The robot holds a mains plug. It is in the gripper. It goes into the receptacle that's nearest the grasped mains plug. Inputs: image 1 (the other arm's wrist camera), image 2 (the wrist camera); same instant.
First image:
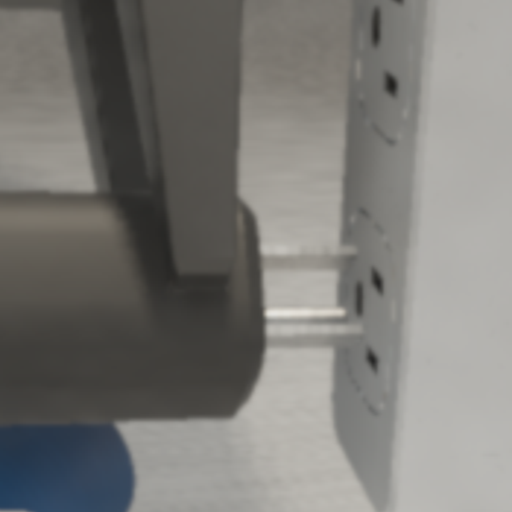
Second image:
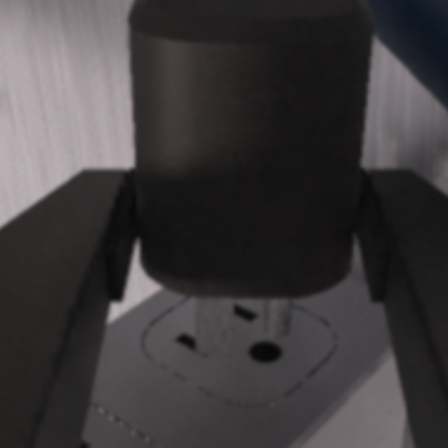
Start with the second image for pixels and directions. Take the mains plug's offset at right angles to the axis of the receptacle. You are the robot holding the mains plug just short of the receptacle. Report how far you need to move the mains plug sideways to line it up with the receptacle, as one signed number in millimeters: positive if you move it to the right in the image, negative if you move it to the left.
-0.8 mm
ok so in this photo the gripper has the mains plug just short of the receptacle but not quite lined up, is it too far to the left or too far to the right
too far to the right
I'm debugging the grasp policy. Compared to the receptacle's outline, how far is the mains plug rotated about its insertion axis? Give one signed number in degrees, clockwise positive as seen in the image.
-38.5°
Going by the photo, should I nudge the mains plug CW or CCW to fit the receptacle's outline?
Nudge it 38.5° CW.
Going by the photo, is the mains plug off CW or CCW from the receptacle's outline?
It's off 38.5° CCW.
